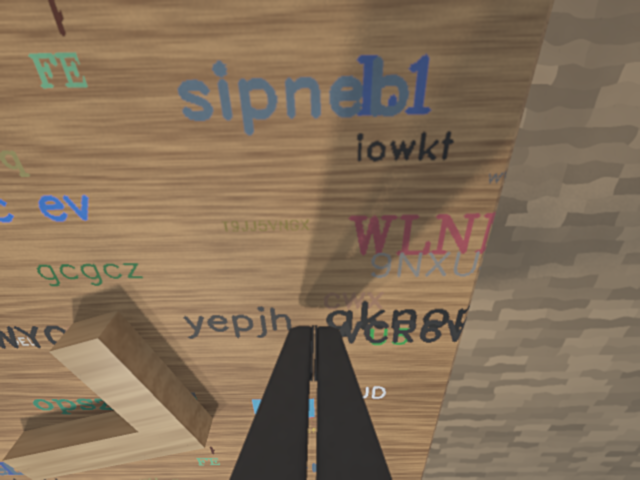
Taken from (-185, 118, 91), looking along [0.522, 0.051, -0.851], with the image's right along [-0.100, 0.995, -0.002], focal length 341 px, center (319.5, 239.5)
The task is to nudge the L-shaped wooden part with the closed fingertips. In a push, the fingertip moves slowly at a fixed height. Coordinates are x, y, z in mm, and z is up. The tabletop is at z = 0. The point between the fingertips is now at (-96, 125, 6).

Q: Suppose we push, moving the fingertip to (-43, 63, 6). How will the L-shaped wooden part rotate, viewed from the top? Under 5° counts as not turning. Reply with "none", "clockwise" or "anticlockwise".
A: none
